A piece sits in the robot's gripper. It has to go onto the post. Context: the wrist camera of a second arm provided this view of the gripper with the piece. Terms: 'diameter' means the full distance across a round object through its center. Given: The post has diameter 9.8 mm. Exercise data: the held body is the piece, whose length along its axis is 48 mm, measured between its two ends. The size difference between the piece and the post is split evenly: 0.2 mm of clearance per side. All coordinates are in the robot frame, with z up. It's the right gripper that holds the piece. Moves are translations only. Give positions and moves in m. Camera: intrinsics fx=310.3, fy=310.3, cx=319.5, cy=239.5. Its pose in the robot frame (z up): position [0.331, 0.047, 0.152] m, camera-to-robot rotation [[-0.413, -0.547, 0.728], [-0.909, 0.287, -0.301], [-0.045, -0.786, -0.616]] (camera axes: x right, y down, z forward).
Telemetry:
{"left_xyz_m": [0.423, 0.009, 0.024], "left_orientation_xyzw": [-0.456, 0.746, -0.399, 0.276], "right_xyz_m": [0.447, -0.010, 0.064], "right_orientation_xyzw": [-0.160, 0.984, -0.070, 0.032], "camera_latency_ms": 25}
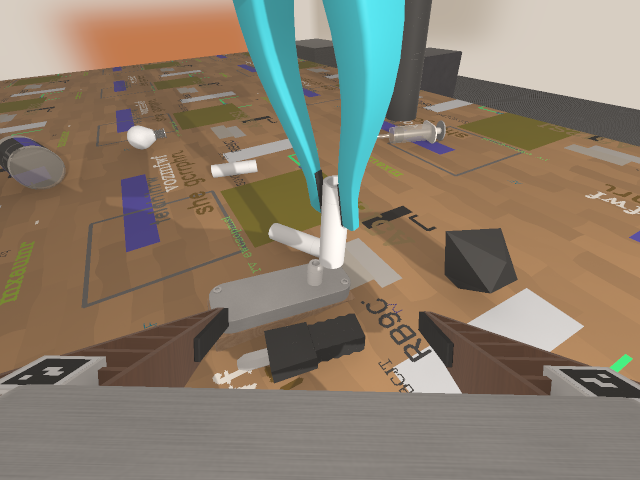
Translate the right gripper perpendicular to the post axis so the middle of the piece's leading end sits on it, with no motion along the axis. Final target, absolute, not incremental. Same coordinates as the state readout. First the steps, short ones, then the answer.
Now at [0.447, -0.010, 0.064]
Move by [0.012, 0.003, 0.000]
x: 0.447 + 0.012 = 0.459
y: -0.010 + 0.003 = -0.007
z: 0.064 + 0.000 = 0.064
Final answer: [0.459, -0.007, 0.064]
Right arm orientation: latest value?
[-0.160, 0.984, -0.070, 0.032]
